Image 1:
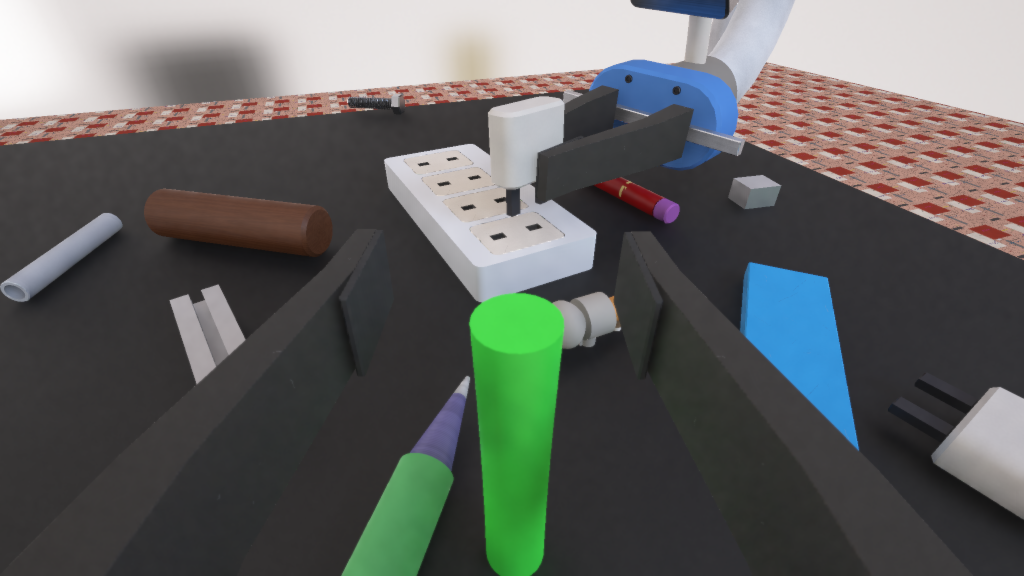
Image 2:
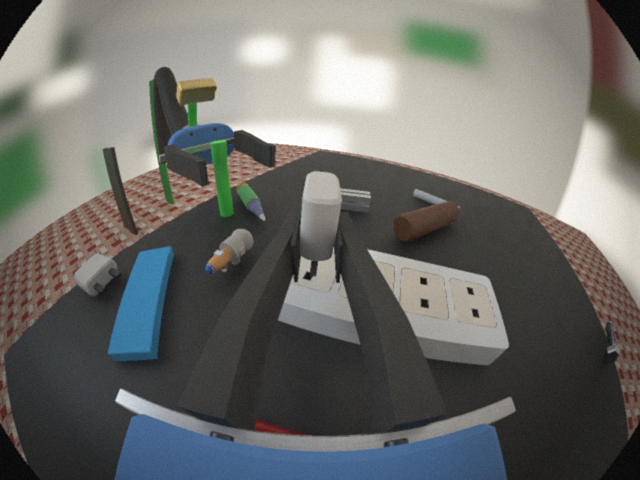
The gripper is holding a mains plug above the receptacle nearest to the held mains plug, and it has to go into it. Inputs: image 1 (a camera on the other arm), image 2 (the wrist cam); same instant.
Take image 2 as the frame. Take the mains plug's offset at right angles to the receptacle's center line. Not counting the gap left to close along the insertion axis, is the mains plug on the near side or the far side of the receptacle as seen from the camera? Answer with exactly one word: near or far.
near

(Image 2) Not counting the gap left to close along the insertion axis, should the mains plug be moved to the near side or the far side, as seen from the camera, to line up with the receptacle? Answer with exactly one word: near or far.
far

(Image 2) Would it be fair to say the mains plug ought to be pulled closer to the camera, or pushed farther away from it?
pushed

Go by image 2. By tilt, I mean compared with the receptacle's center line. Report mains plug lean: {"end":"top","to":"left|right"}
{"end":"top","to":"right"}

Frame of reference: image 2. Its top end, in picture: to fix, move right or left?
left

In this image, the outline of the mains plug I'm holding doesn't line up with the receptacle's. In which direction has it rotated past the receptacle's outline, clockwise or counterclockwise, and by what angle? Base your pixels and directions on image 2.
Counterclockwise, 17°.

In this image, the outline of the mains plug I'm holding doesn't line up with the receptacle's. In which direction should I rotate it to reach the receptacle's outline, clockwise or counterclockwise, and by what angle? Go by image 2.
Clockwise, 17°.
